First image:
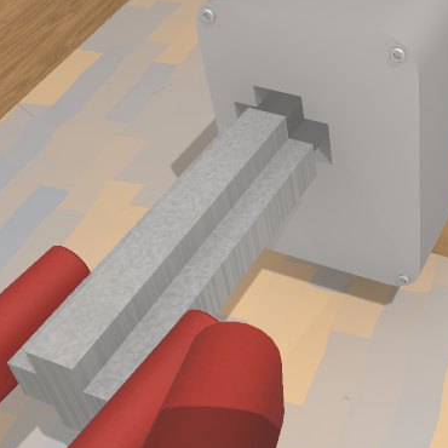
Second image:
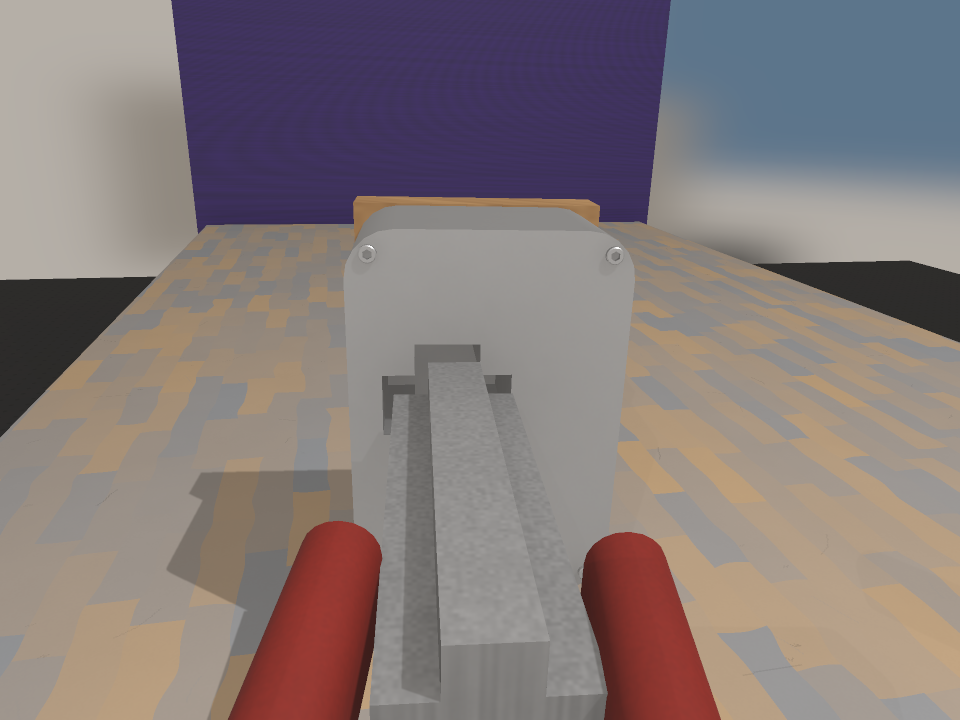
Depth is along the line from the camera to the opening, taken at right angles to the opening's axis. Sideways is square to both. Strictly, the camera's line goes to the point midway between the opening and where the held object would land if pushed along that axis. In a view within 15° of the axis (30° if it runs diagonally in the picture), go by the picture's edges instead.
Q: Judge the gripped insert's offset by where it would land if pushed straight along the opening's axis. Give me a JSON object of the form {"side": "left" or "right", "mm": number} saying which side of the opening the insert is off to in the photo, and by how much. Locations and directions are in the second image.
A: {"side": "right", "mm": 1.1}

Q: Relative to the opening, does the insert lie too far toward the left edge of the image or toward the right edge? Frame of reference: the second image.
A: It lies too far toward the right edge.

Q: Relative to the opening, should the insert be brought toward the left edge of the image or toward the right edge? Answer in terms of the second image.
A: It should be brought toward the left edge.
